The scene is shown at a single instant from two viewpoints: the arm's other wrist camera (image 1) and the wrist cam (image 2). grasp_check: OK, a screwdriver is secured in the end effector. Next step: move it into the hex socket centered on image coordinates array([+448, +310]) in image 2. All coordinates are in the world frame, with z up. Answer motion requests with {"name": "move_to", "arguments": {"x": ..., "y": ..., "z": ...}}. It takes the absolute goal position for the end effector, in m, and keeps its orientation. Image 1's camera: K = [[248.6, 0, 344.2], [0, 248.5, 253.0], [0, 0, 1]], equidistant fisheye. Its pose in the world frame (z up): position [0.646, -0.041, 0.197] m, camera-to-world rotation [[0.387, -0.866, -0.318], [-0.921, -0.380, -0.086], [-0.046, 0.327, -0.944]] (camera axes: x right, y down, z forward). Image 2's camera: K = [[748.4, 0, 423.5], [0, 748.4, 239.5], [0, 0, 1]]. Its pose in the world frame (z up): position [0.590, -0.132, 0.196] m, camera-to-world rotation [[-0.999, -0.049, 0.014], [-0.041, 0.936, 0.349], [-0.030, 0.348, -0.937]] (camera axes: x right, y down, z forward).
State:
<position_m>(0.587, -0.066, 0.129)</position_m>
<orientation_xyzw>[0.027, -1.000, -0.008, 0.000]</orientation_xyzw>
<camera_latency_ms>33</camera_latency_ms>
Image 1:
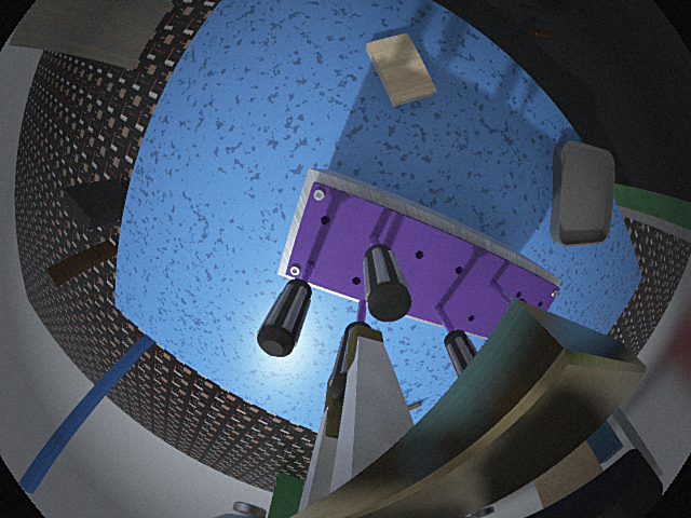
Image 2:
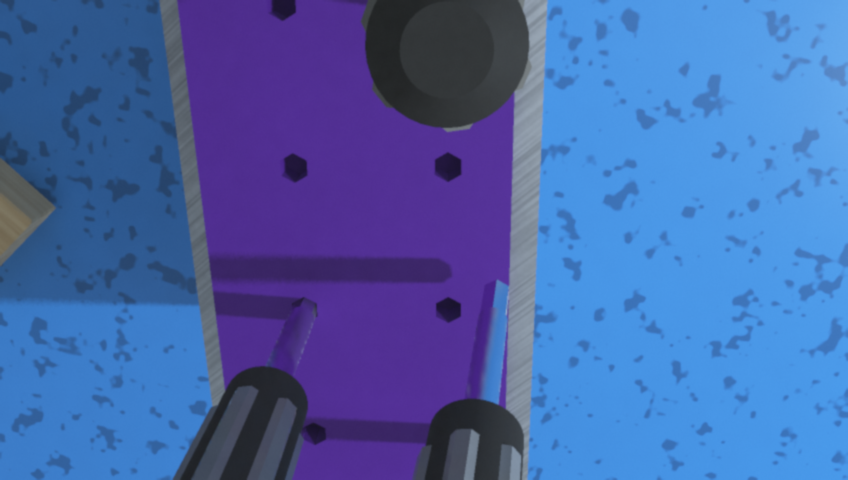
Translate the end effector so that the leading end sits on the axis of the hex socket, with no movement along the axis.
{"name": "move_to", "arguments": {"x": 0.596, "y": -0.058, "z": 0.129}}

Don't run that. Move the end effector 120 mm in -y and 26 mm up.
{"name": "move_to", "arguments": {"x": 0.587, "y": -0.186, "z": 0.155}}
